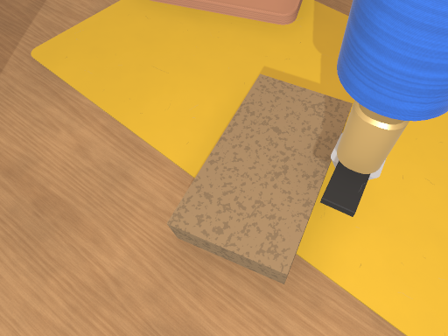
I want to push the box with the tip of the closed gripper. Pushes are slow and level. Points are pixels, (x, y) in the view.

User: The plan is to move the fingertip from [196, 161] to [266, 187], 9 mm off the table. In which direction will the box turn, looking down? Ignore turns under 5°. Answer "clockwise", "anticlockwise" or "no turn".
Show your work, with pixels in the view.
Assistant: In the view, it goes mostly right.
The center of mass is at [270, 166].
The push's line passes below the center of mass.
Pushing right, below the center of mass, turns it counterclockwise.
Answer: anticlockwise
